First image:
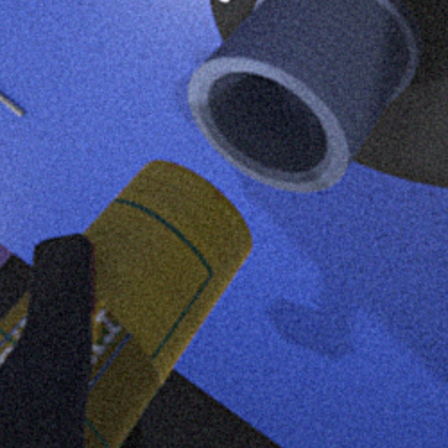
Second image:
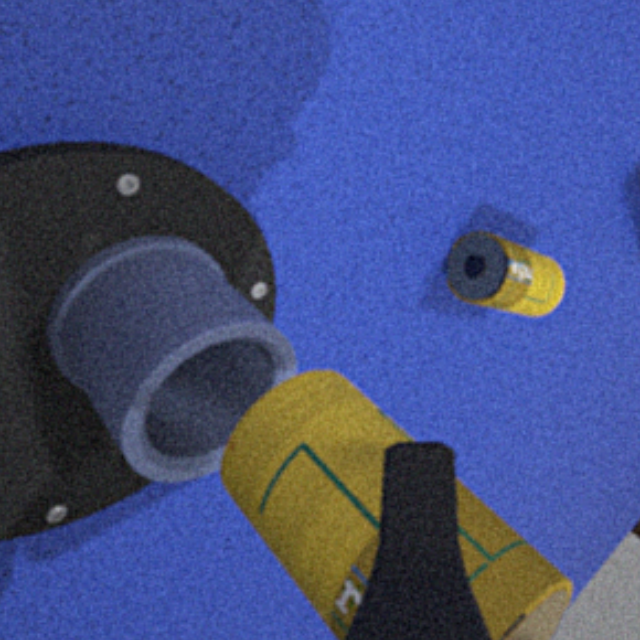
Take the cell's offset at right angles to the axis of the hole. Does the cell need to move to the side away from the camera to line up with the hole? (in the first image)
No

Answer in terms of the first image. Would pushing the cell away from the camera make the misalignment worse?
Yes
